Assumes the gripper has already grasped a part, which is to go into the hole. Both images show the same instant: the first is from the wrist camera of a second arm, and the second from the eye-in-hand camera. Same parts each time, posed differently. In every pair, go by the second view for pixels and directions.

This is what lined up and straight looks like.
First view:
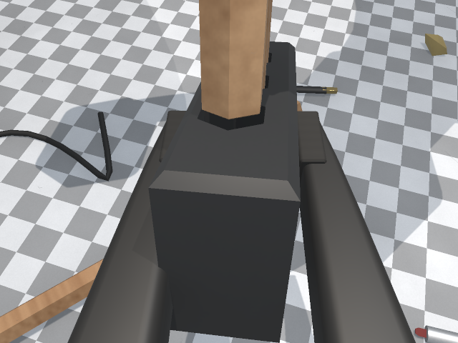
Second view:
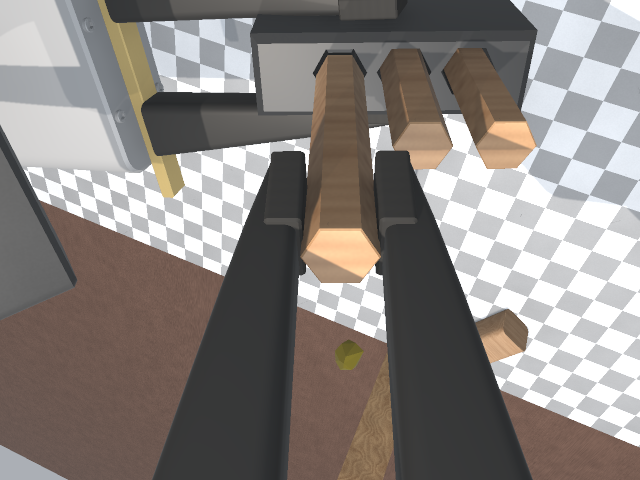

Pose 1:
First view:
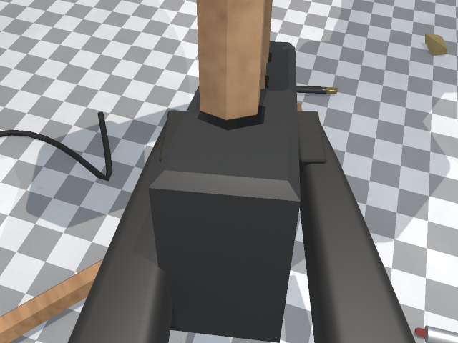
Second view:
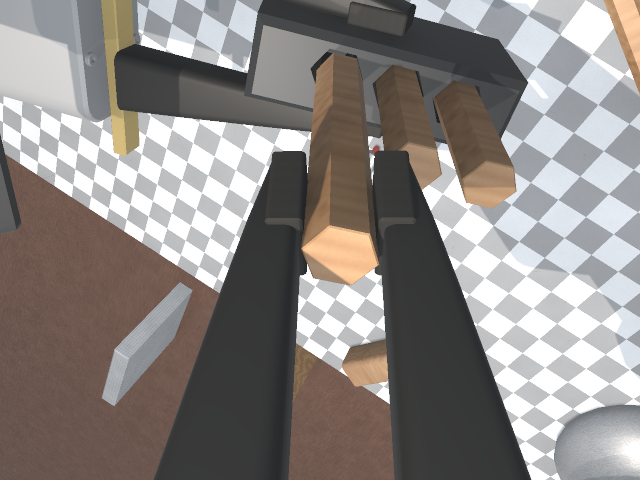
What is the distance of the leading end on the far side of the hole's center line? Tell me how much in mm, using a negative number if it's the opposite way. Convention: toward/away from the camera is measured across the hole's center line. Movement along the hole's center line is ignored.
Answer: -0.3
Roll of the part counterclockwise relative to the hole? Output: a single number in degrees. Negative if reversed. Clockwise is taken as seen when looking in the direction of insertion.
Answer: 0
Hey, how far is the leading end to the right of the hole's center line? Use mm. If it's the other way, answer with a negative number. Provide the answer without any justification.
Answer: +0.9
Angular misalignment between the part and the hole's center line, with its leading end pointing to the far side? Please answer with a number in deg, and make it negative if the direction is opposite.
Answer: 0
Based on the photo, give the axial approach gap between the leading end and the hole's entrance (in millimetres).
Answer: 1.1 mm

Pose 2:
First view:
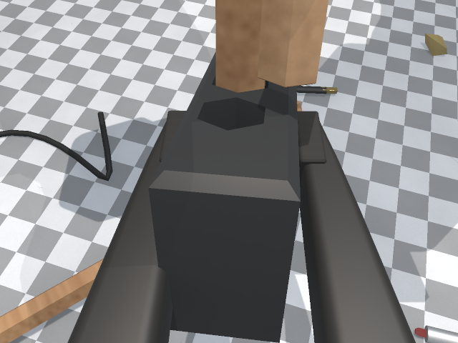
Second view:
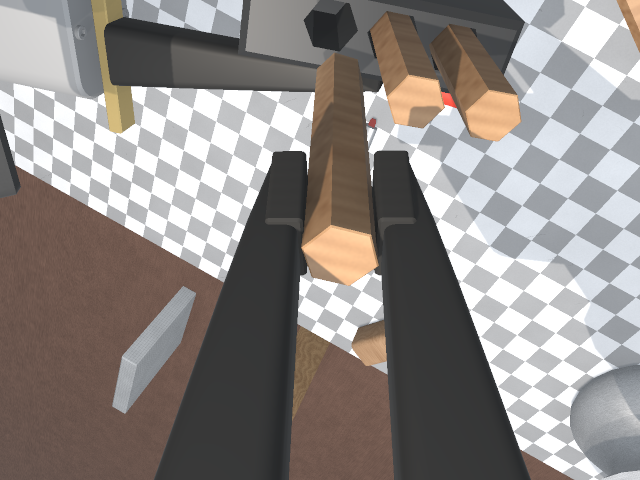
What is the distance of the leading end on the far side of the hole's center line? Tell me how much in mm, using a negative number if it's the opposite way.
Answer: +12.5
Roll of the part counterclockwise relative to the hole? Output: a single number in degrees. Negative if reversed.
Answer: -5
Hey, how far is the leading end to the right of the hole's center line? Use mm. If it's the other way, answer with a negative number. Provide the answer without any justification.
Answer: +1.5
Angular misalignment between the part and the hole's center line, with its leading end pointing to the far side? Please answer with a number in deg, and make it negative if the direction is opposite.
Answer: 0
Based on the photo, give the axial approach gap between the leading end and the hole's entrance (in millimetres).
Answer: 7.7 mm

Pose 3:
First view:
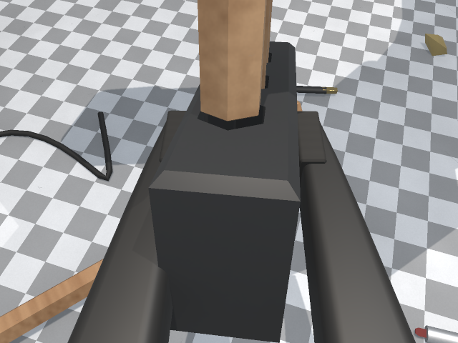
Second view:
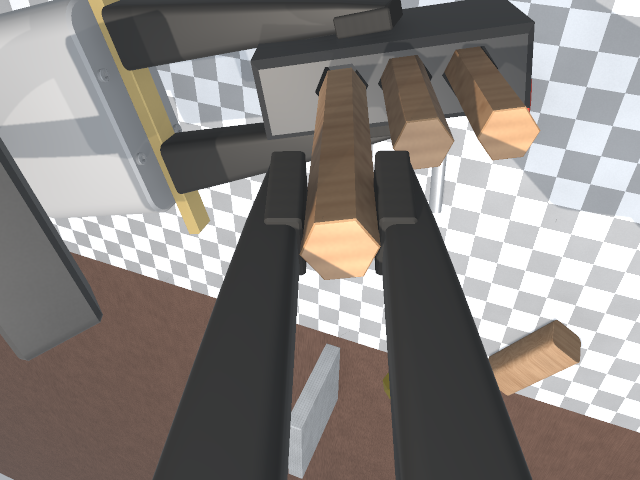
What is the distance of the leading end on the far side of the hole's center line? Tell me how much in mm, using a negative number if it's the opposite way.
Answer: -0.3
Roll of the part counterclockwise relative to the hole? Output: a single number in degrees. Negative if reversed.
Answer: 0
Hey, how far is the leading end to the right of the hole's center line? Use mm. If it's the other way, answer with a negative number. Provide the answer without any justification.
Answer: +0.2
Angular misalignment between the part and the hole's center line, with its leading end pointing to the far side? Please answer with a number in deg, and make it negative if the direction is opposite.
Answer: 0
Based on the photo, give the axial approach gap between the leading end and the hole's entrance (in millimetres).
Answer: 1.1 mm

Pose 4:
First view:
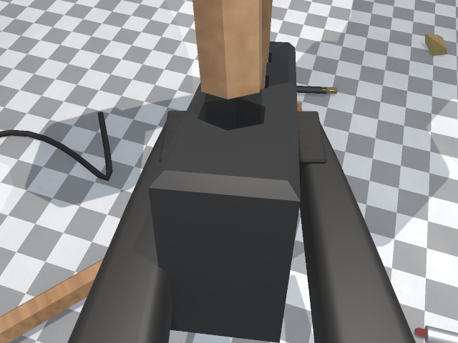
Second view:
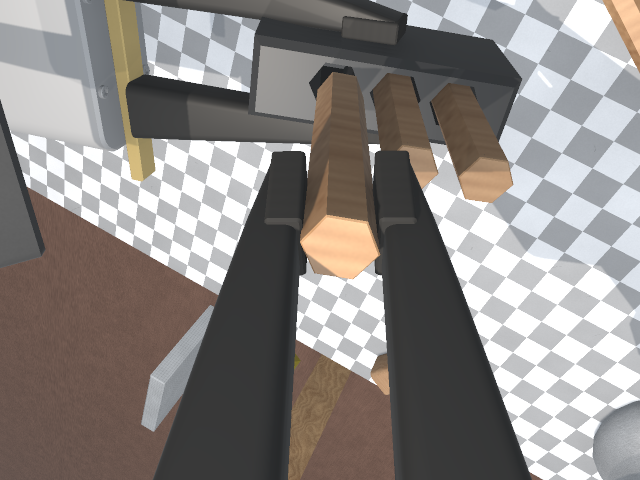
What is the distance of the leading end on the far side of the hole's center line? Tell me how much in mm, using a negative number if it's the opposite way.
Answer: 0.0
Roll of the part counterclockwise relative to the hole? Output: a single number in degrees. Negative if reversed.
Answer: -1
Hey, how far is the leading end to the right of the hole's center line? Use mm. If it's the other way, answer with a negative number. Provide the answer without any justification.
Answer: +1.8
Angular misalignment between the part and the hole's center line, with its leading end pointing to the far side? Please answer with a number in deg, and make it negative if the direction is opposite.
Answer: +4
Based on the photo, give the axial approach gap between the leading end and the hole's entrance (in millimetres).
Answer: 5.4 mm

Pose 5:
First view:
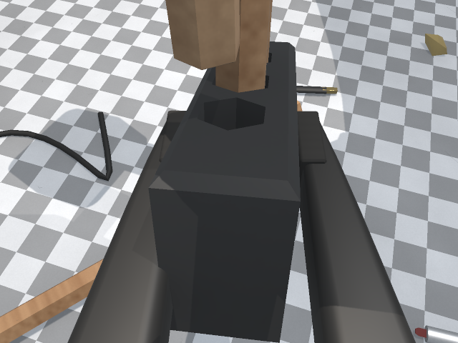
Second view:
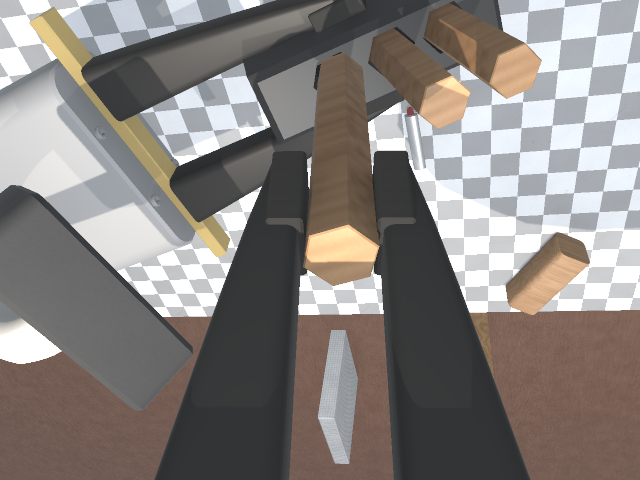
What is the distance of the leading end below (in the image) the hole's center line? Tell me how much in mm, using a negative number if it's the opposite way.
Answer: -5.0
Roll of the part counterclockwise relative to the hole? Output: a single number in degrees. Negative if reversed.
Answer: -1
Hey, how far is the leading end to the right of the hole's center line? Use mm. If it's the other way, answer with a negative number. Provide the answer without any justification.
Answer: -1.9
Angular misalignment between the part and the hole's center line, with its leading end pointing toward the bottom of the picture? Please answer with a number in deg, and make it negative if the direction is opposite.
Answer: -4
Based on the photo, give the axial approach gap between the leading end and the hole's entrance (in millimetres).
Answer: 13.4 mm
